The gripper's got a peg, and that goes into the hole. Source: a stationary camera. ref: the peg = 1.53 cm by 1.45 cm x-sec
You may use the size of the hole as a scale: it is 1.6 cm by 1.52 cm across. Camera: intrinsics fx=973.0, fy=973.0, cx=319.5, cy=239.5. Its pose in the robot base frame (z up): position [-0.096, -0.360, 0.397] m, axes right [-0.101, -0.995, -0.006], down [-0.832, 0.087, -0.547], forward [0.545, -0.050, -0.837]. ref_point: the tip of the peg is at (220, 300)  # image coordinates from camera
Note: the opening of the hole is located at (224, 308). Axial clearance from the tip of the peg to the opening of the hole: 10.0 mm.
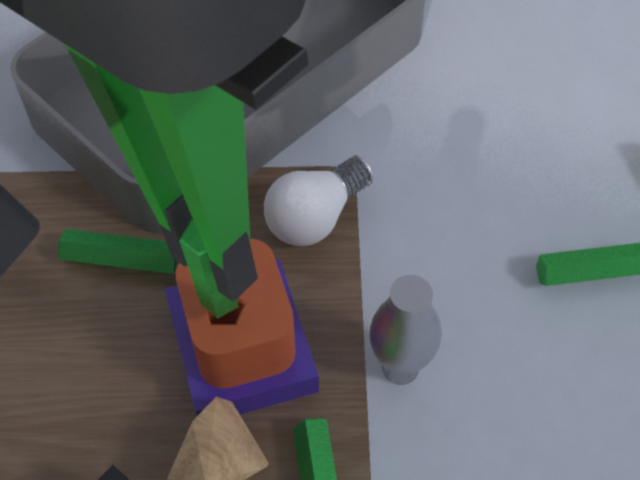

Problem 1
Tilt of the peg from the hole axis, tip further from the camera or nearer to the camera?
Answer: further
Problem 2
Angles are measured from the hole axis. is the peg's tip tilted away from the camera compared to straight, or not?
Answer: yes
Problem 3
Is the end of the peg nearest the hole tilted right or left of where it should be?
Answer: right
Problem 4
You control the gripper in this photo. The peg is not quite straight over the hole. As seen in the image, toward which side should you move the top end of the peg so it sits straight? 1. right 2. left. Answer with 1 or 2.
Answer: 1
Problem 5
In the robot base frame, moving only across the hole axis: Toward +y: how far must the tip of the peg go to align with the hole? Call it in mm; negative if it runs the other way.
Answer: -1
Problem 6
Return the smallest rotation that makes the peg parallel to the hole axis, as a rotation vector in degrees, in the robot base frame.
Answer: [2, 6, 0]
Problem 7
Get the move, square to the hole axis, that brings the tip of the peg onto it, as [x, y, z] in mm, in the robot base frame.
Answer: [1.8, -0.6, 0.0]
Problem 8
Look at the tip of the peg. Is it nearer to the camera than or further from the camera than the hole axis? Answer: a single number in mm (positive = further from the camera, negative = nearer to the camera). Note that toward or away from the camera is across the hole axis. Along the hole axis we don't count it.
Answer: -2
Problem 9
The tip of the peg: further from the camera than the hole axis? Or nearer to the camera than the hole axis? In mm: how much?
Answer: nearer, 2 mm
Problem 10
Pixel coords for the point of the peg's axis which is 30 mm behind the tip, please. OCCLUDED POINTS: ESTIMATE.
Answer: (211, 268)
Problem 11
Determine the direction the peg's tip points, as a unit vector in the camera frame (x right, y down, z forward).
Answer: [0.02, 0.46, 0.89]
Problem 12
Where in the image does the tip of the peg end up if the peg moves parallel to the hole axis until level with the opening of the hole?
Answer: (222, 312)
